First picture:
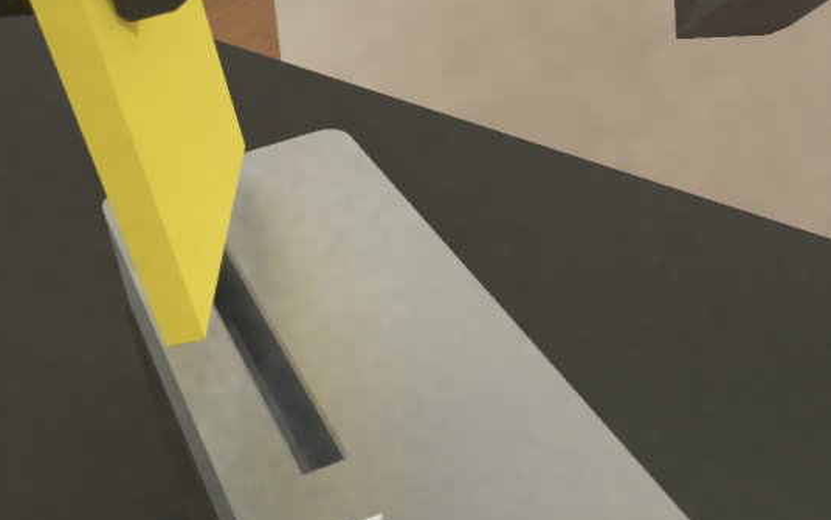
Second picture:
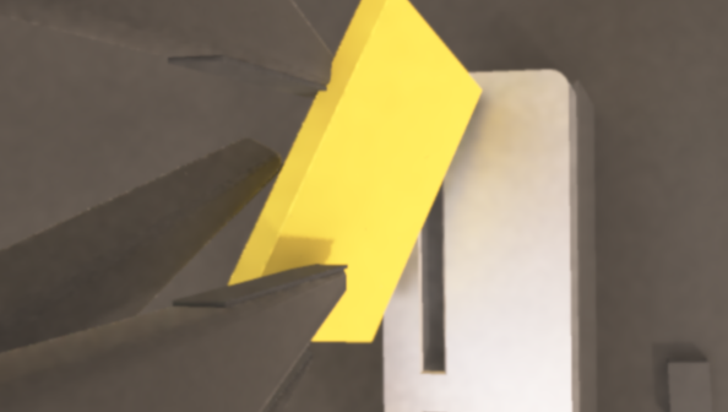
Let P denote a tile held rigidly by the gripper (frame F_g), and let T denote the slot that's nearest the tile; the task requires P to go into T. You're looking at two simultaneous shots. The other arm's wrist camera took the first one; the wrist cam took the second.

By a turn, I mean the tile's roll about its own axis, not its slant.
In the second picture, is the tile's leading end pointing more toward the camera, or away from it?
away
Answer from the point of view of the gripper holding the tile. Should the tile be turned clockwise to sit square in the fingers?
no
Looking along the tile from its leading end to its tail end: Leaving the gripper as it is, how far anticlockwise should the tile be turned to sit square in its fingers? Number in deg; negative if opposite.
-21
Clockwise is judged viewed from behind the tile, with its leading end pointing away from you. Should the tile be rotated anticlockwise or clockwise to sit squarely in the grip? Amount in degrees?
21° anticlockwise
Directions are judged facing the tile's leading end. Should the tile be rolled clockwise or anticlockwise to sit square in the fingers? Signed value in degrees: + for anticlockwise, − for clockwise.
-21
